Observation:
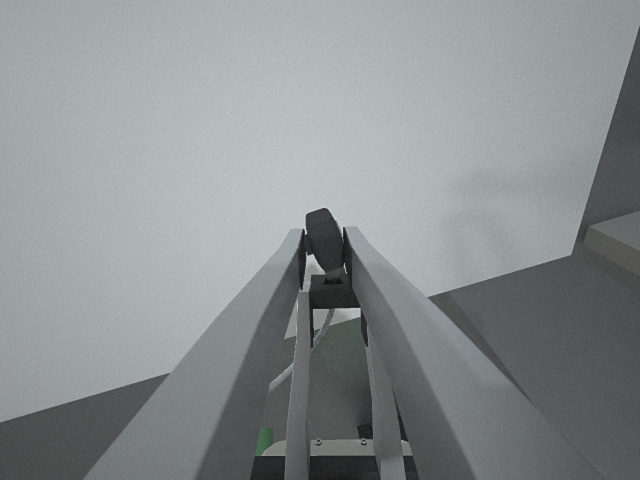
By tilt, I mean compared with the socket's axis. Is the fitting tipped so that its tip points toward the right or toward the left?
Its tip points toward the right.
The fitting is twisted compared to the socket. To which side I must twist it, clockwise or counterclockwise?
Clockwise
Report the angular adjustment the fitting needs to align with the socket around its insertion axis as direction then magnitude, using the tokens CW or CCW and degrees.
CW 11
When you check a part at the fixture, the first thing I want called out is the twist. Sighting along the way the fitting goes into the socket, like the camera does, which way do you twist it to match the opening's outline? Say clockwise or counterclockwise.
clockwise
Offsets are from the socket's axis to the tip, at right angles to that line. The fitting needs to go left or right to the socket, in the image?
Left
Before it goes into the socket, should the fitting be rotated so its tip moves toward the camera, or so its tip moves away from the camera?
It should be rotated so its tip moves toward the camera.
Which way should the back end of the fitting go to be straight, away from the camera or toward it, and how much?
Away from the camera, 3 degrees.
